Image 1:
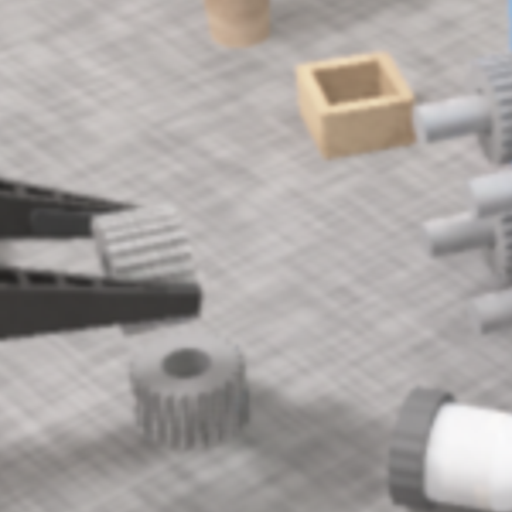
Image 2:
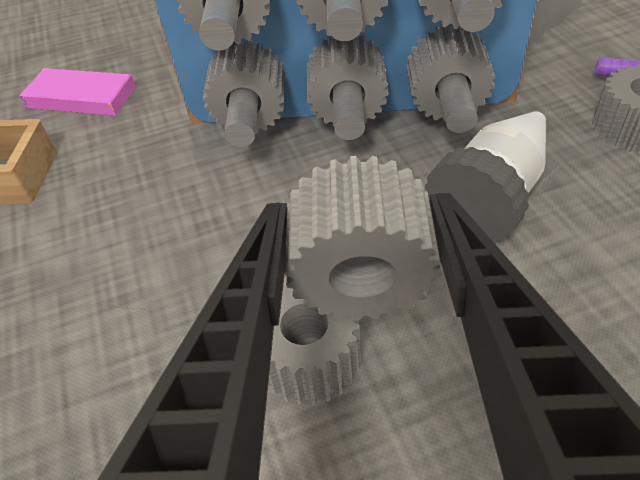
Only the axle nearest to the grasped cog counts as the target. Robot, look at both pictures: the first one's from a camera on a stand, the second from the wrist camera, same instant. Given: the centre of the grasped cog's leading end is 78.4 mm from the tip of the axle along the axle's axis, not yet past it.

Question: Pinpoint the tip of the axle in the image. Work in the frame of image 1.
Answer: [469, 200]

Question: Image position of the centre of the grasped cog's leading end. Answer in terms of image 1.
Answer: [183, 261]

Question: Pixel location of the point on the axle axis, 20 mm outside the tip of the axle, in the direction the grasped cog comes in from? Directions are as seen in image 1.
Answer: [399, 215]

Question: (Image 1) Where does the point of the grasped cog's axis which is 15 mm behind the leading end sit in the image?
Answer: [125, 274]

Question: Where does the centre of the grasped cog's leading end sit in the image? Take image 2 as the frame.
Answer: [357, 209]

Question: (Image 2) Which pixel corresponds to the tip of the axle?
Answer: [345, 25]

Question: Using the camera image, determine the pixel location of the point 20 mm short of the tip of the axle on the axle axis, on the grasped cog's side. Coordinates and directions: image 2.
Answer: [347, 61]

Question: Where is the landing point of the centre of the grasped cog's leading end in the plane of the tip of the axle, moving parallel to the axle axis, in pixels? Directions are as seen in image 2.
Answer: [344, 25]

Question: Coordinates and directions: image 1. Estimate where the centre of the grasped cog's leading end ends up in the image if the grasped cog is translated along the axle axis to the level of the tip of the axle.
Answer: [469, 199]

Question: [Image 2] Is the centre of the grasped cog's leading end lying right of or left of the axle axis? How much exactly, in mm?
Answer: Left, 0.1 mm

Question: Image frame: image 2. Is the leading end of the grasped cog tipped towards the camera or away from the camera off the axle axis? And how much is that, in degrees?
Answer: 0 degrees

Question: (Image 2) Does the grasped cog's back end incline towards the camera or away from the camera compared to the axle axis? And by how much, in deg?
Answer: 0 degrees

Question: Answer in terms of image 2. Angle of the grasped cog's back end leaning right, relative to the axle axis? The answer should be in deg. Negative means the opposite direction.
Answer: 0

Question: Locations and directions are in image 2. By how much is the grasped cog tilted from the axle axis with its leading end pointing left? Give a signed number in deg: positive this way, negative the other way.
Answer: 0
